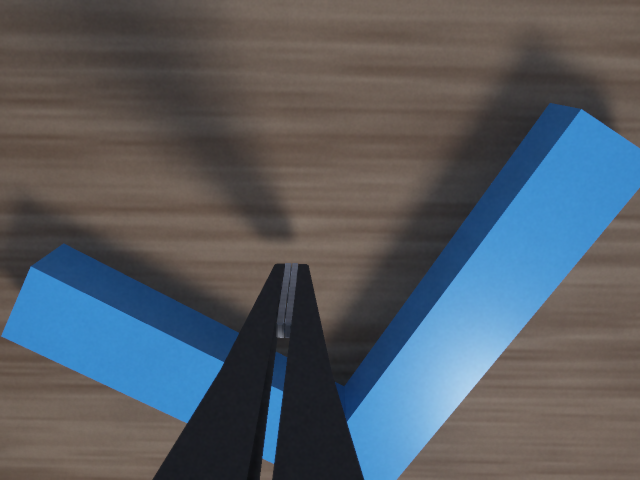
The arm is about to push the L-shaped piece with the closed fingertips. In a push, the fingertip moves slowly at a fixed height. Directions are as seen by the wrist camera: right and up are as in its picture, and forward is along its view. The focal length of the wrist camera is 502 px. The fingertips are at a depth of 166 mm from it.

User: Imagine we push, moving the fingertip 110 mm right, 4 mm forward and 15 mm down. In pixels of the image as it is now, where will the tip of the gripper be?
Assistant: (617, 313)

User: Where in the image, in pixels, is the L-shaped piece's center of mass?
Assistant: (335, 341)

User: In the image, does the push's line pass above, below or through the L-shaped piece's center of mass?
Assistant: Above it

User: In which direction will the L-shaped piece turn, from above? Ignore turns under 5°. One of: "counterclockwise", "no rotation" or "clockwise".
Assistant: clockwise

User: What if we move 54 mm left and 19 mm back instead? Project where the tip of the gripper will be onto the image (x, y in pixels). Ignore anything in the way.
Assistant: (103, 273)
